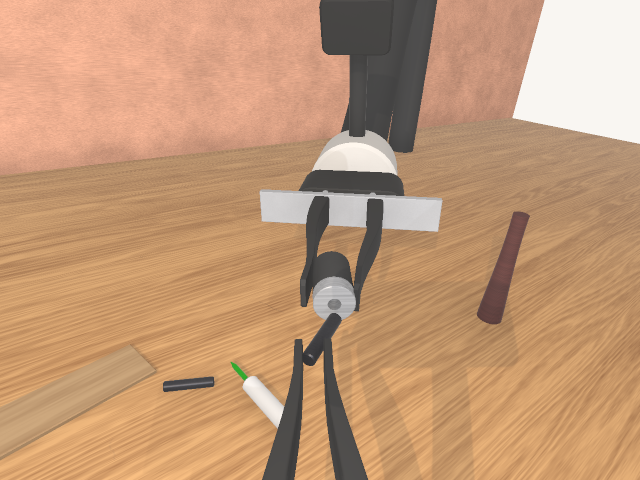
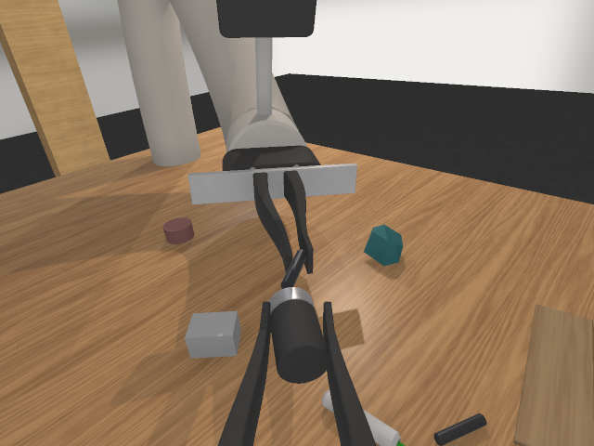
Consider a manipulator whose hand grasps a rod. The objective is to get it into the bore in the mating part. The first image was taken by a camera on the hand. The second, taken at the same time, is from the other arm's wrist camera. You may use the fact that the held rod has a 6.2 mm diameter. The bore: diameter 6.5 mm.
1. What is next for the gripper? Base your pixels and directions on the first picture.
Tilt the rod's rear end 25 deg right and 3 deg farther from the camera, pivoting on its leading end. Shift the rod 1.0 mm farther from the camera. Then push it straight in.
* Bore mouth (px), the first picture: (334, 304)
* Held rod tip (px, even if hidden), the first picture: (335, 318)
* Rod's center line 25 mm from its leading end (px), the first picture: (312, 353)
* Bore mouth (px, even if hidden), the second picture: (289, 304)
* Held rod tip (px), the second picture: (286, 286)
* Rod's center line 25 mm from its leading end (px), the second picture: (300, 258)
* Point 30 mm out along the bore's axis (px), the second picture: (281, 266)
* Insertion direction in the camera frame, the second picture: [0.17, 0.47, -0.86]
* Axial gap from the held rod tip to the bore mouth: 11.6 mm
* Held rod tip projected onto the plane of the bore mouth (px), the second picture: (290, 302)
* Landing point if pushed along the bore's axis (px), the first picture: (334, 302)
